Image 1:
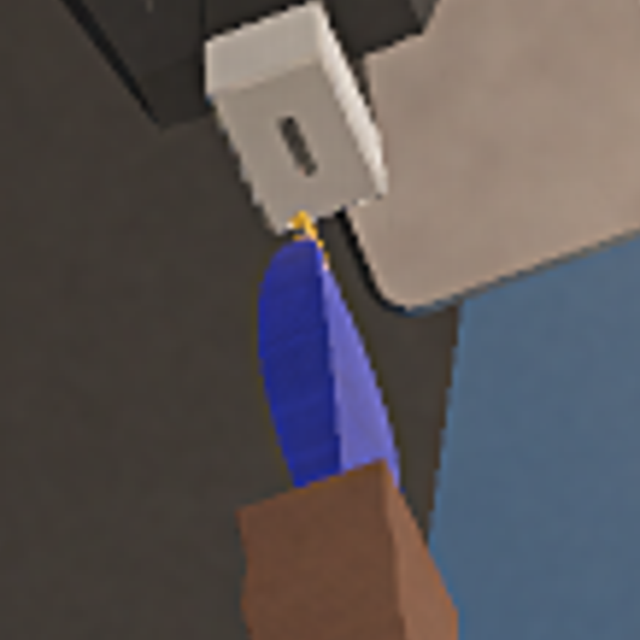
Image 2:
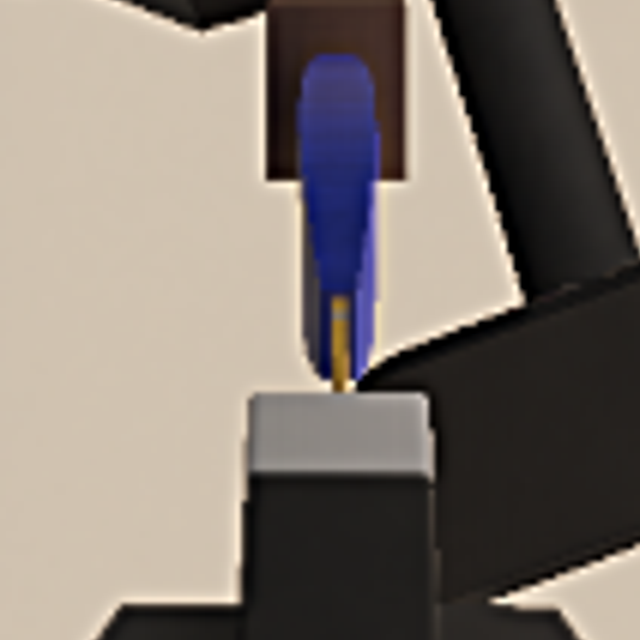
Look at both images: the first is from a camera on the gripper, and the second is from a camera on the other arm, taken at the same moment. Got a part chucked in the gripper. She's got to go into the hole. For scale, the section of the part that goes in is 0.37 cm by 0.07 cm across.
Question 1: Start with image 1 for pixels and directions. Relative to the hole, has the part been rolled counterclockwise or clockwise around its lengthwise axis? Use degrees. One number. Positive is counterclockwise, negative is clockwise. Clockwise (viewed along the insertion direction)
0
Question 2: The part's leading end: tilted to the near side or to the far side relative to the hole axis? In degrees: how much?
0°
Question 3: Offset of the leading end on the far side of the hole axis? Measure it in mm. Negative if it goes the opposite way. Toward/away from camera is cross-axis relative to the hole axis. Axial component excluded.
-0.1
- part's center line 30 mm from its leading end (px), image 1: (346, 552)
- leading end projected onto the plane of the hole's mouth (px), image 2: (340, 501)
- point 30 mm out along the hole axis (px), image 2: (337, 173)
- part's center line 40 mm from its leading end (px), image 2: (336, 24)
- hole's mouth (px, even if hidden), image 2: (338, 498)
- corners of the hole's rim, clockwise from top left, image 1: (276, 121), (293, 115), (318, 171), (302, 177)
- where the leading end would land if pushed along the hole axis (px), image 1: (298, 144)
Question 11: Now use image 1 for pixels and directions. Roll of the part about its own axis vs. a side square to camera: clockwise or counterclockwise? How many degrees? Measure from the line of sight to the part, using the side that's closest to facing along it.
counterclockwise, 16°
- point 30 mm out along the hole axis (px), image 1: (334, 450)
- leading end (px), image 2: (339, 396)
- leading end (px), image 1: (307, 221)
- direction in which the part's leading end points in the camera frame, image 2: [-0.02, 0.28, -0.96]
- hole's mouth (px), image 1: (297, 146)
